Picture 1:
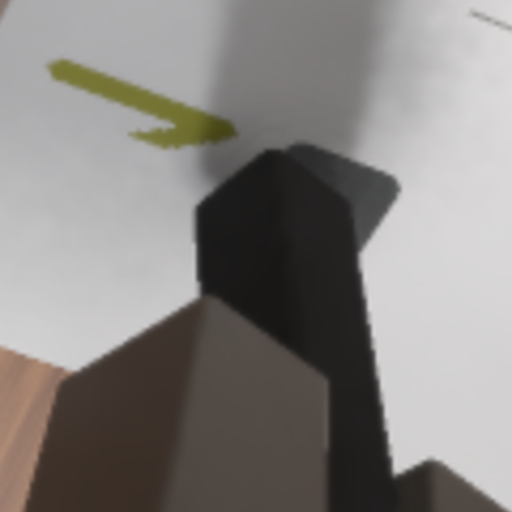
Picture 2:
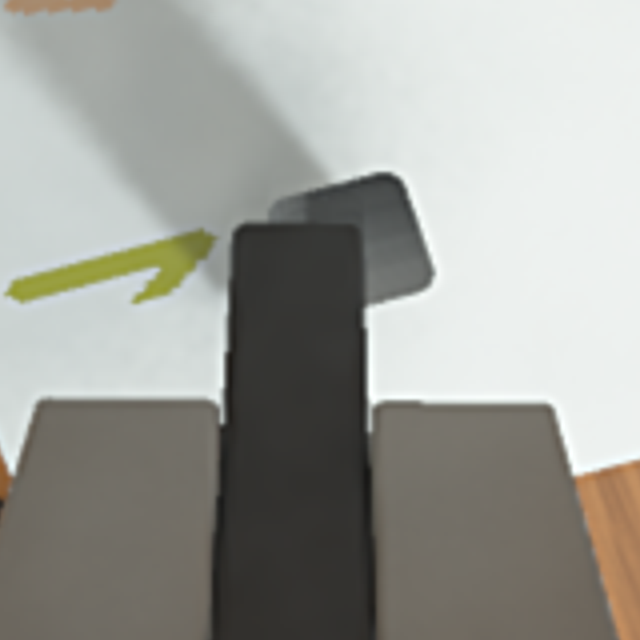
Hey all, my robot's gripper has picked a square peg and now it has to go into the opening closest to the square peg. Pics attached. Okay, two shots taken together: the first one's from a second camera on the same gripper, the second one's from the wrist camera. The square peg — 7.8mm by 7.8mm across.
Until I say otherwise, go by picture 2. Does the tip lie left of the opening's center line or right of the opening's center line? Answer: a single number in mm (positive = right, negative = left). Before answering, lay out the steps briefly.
Tip at [297, 279], opening at [351, 245]
Gap along the axis ≈ 1.6 mm
Pushed straight in, it lands at [298, 265]
Its miss has a component of 53.1 px left
Scale that way ≈ 16.93 px/mm
Offset = 53.1 / 16.93 = 3.1 mm
Answer: -3.1
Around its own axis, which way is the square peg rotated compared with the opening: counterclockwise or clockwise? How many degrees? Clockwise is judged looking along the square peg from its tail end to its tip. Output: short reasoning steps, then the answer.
Across its tip, its midline runs from [231, 279] to [363, 280]
Matched to the opening, that would run from [234, 296] to [360, 262]
So it's rolled about 18° clockwise
Answer: 18° clockwise
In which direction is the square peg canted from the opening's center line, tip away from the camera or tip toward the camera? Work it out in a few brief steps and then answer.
If it were straight, the square peg would be seen about 31° from end-on
It's seen about 33° from end-on
Its tail end leans 33 - 31 = 2° away from the camera, so its tip points toward the camera
Answer: Toward
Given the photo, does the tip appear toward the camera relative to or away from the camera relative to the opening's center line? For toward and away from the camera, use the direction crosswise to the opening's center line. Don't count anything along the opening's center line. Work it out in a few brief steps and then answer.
Picture 2: tip at [297, 279], opening at [351, 245]
Picture 1: tip at [272, 210], opening at [319, 207]
Let g be the gap along the axis, d the offset away from picture 2's camera, and s the offset to the right in picture 2
s ≈ -3.1 mm
In picture 2 it looks 2.0 mm out along the axis: 0.5 g + 0.87 d + 0.02 s = 2.0
In picture 1 it looks -3.0 mm across the axis (right is positive): -0.81 d + 0.58 s = -3.0
Solving: g = 1.5 mm, d = 1.5 mm
Answer: Away
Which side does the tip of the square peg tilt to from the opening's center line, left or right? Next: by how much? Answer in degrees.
1° left
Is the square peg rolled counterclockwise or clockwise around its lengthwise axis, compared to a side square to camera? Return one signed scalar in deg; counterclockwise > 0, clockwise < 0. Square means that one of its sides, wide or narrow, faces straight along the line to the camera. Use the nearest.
0
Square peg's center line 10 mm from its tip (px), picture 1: [285, 329]
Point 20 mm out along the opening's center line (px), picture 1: [359, 449]
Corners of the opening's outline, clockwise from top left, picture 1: [291, 136], [408, 181], [346, 275], [232, 233]
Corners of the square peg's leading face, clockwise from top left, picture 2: [231, 222], [364, 223], [362, 336], [231, 334]
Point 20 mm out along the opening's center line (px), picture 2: [348, 438]
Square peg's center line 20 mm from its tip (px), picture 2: [294, 490]
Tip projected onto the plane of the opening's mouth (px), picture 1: [270, 193]
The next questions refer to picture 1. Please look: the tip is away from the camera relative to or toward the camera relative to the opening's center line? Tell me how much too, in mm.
1.6 mm toward
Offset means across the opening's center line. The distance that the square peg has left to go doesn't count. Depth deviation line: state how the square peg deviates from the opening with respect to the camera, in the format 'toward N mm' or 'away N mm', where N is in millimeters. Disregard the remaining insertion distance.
toward 1.6 mm
